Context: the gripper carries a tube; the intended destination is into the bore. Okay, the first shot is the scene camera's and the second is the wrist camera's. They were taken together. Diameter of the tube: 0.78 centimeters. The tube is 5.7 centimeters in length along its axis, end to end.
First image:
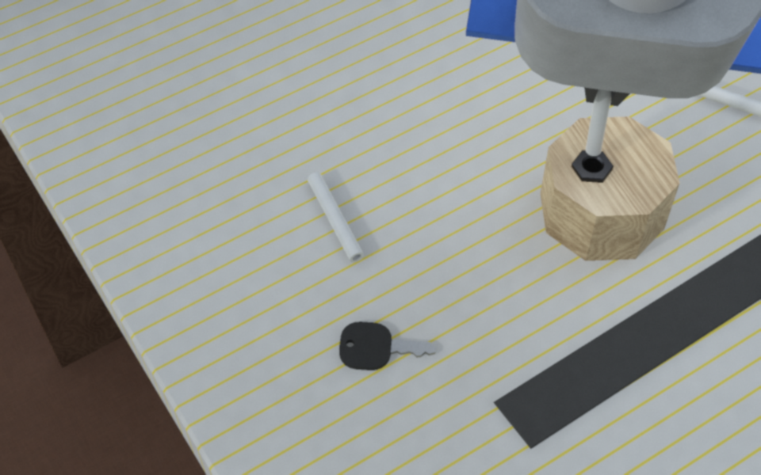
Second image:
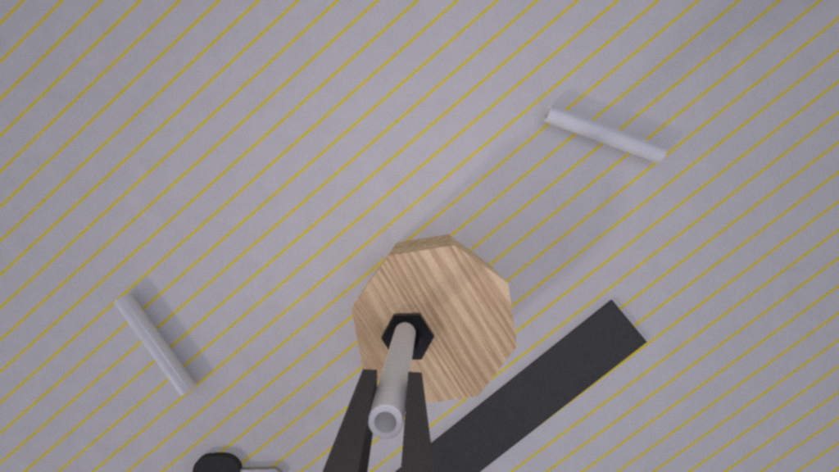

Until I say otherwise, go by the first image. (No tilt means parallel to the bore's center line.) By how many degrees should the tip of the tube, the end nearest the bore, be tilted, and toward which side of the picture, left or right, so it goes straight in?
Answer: 1.7° to the left
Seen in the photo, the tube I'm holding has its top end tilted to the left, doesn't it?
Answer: Yes
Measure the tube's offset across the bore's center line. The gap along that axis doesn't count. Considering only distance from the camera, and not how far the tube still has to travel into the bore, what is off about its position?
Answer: It is too far from the camera
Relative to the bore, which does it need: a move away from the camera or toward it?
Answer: toward
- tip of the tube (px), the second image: [404, 332]
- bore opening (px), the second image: [407, 338]
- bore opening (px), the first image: [592, 164]
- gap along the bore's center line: 5.6 mm
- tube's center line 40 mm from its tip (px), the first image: [603, 94]
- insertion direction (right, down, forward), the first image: [0.01, 0.57, 0.82]
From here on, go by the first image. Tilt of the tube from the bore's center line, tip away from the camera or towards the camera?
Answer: towards
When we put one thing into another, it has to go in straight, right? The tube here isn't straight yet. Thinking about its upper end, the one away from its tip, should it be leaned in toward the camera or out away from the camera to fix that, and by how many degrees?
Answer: In toward the camera, 1.6 degrees.
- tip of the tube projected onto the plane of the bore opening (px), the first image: [591, 157]
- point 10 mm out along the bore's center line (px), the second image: [406, 348]
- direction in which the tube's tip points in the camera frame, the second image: [0.04, -0.08, 1.00]
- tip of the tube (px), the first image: [593, 150]
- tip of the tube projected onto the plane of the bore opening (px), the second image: [405, 327]
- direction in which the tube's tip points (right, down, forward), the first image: [0.03, 0.60, 0.80]
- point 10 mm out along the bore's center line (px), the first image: [595, 151]
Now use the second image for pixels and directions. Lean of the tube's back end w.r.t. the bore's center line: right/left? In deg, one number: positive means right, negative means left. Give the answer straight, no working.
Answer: -1.6
